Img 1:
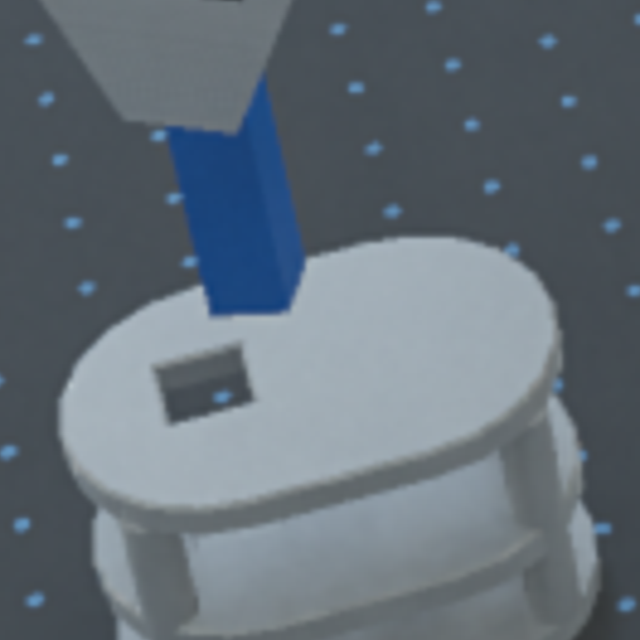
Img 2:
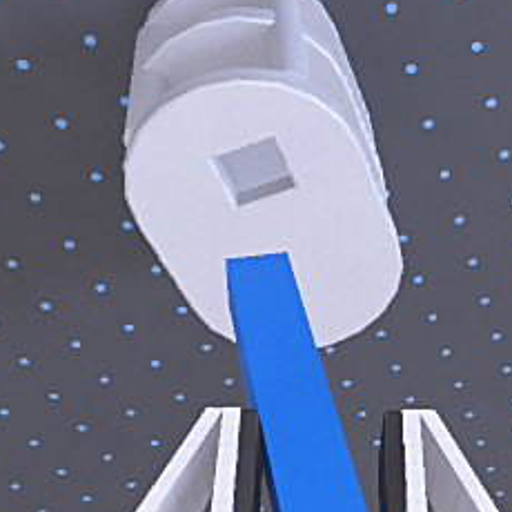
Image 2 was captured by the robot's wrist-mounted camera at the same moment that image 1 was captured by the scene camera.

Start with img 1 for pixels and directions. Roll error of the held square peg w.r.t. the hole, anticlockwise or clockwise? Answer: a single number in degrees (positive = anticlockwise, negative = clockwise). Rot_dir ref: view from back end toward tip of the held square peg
-20.7

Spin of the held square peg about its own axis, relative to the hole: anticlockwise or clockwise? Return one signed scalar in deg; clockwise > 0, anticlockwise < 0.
20.7
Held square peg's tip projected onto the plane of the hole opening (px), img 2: (254, 220)
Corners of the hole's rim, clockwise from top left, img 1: (154, 366), (240, 343), (254, 399), (168, 422)

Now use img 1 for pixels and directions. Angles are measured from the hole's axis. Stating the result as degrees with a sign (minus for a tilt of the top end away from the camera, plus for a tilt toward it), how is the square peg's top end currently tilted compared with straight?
-7.5°

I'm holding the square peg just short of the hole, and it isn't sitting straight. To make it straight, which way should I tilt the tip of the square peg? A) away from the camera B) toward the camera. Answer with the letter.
A
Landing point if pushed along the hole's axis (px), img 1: (279, 384)
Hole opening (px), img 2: (254, 175)
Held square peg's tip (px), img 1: (258, 292)

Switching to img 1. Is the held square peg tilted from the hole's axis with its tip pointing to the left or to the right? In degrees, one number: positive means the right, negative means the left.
0.1
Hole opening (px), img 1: (204, 383)
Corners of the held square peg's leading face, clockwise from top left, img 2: (224, 258), (286, 250), (288, 298), (228, 306)
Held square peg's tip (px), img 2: (257, 278)

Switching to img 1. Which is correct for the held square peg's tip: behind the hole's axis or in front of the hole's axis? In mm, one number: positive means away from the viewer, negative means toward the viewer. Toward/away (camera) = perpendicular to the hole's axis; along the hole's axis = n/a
-2.5
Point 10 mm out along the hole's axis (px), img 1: (184, 300)

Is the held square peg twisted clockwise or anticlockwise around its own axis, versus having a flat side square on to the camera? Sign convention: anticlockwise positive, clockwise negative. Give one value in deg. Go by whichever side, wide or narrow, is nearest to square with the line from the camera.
-19.2

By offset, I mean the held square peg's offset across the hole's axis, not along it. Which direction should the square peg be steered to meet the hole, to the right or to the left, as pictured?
It should be steered to the left.
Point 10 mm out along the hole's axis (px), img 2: (257, 226)
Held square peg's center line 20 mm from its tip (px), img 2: (289, 401)
